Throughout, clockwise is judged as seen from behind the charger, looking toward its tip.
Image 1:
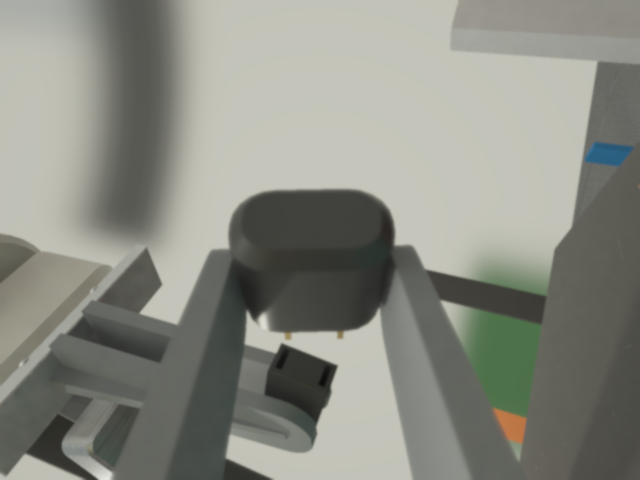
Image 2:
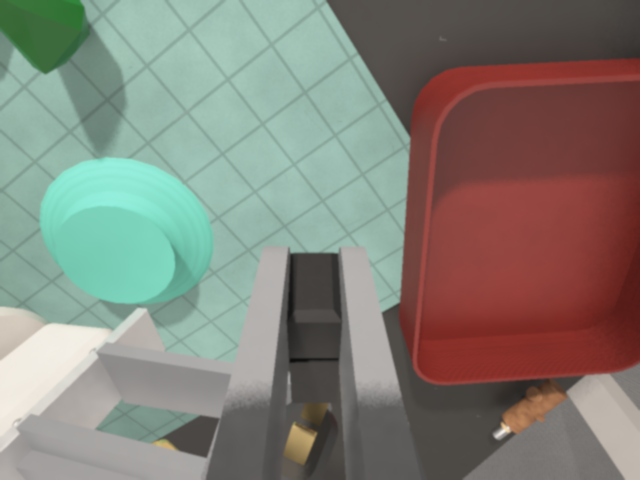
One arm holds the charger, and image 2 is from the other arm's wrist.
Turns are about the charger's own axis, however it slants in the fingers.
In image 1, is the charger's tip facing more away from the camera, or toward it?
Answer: Away

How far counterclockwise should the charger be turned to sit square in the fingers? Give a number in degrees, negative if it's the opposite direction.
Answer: 0

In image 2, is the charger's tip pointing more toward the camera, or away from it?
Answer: Toward
